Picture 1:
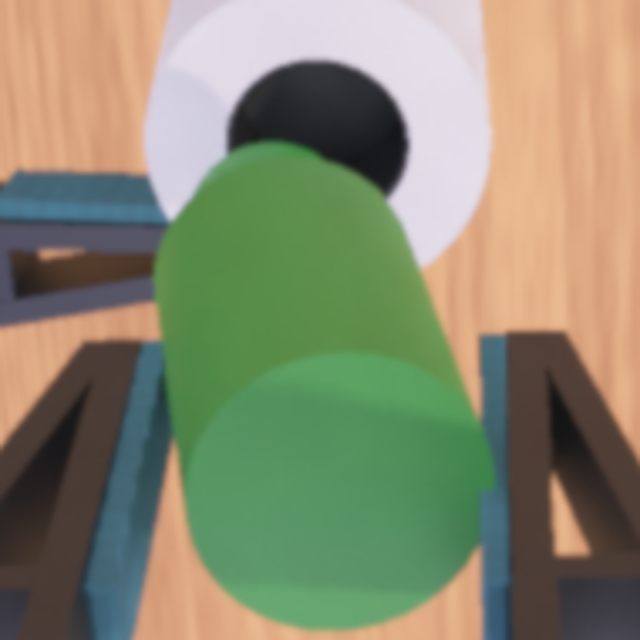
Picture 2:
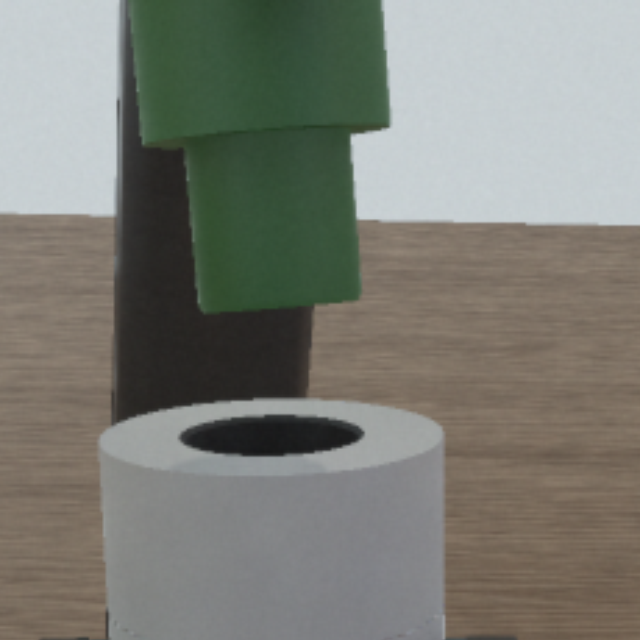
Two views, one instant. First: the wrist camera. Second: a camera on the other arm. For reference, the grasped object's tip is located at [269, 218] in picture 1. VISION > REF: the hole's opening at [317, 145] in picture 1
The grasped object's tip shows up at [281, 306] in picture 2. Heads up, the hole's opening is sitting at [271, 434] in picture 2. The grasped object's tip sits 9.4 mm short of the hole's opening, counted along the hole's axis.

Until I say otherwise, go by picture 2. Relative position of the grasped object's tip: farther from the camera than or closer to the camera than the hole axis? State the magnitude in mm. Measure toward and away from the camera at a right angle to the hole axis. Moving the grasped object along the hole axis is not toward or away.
Closer, 3.1 mm
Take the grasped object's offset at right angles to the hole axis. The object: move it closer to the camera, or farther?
Farther
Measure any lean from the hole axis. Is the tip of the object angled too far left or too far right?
Too far right
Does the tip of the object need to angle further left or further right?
Further left
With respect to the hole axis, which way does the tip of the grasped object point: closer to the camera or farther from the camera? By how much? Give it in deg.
Closer, 8 deg
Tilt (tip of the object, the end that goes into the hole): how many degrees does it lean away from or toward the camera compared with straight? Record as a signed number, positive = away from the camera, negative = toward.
-8°
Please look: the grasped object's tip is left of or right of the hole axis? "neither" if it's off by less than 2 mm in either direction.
neither
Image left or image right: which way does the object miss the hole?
Image right
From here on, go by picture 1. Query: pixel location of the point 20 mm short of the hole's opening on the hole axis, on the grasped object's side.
[308, 272]
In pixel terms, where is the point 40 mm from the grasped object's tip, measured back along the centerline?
[338, 485]
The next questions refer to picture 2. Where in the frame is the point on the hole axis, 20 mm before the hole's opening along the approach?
[263, 139]
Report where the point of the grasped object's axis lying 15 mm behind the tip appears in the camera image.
[261, 74]
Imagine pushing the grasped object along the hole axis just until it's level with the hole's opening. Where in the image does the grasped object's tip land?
[284, 444]
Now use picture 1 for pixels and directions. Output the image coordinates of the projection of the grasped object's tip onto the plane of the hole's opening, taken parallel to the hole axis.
[275, 161]
